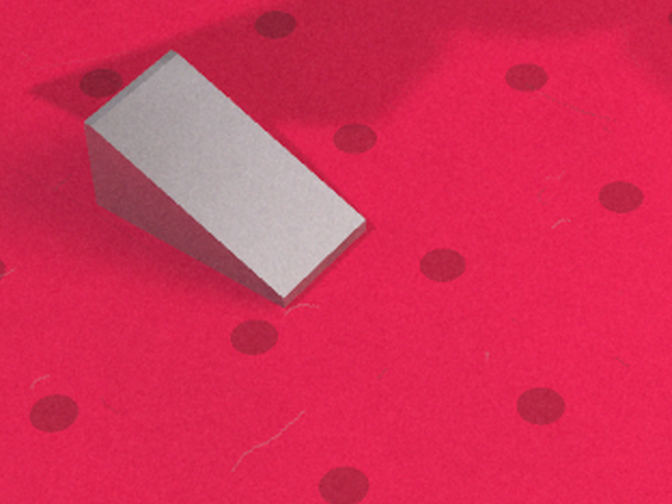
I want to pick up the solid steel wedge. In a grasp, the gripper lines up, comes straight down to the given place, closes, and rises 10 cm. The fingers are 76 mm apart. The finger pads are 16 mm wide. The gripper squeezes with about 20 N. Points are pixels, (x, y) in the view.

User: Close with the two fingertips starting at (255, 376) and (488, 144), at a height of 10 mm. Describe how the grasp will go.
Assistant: The fingers miss it, and close on air.
